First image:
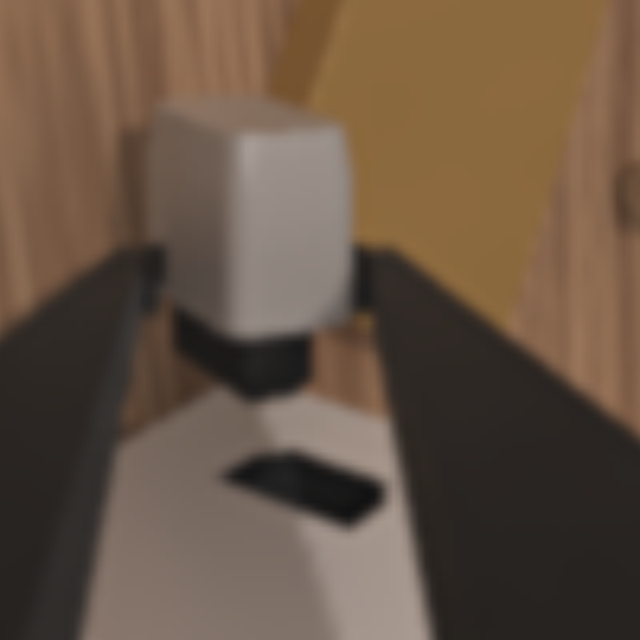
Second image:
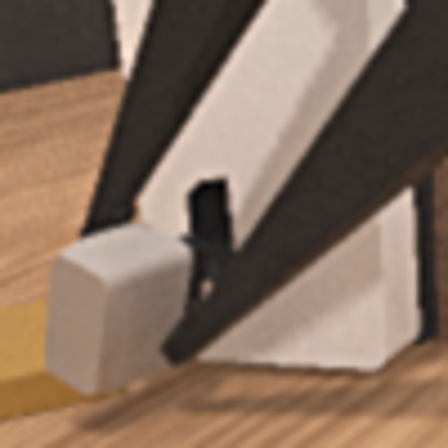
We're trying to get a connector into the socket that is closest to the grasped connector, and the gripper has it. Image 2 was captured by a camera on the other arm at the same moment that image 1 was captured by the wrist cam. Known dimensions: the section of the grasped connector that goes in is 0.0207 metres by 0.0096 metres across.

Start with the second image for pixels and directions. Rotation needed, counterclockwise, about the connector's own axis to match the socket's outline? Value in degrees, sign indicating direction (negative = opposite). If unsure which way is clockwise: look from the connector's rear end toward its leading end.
19
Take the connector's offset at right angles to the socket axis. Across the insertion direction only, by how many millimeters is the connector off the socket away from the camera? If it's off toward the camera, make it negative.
+1.9 mm
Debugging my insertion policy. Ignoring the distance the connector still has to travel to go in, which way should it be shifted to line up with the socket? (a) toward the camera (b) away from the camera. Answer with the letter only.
a
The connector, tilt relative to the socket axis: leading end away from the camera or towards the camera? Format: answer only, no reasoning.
Towards
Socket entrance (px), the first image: [310, 484]
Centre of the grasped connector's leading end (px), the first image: [245, 371]
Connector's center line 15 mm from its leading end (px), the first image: [245, 244]
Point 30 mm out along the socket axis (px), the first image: [277, 247]
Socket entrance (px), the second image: [211, 232]
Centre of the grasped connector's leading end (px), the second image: [185, 284]
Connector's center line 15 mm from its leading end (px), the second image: [131, 304]
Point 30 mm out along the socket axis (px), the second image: [130, 269]
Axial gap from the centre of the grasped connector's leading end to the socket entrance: 1.33 cm
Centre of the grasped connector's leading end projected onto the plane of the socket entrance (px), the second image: [218, 268]
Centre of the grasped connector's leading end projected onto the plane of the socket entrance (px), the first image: [261, 470]
